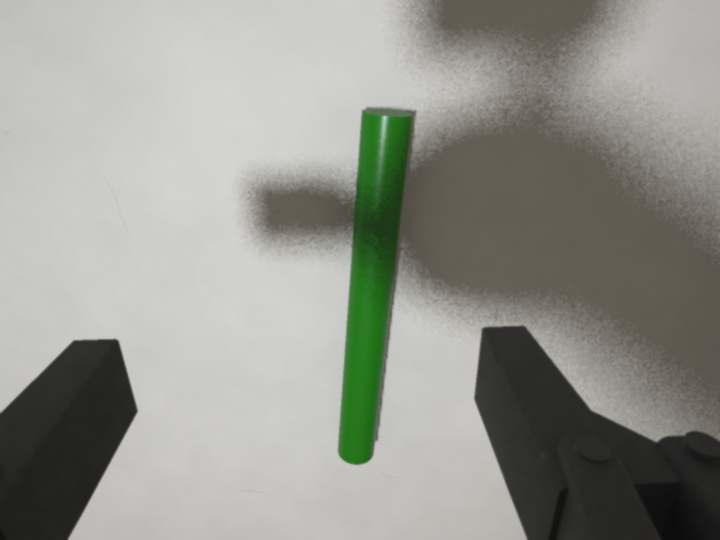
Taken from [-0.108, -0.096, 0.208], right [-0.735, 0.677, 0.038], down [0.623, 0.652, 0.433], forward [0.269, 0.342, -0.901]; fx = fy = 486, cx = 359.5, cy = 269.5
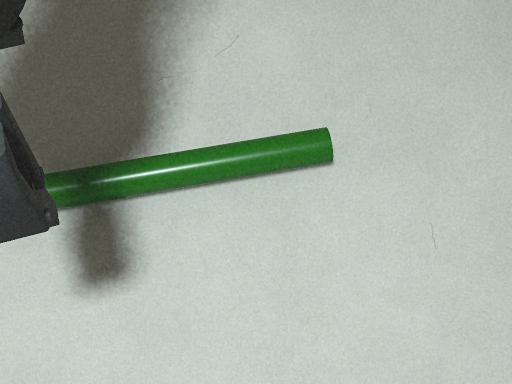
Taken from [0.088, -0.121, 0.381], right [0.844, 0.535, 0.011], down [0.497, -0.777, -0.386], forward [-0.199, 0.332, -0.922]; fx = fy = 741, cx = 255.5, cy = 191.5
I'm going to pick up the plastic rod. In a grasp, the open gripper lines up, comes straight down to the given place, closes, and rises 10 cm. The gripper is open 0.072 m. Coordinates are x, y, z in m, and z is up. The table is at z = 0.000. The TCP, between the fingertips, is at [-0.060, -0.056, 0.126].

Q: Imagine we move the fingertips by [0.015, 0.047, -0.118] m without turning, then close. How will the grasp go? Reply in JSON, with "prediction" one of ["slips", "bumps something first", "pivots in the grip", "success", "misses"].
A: {"prediction": "success"}
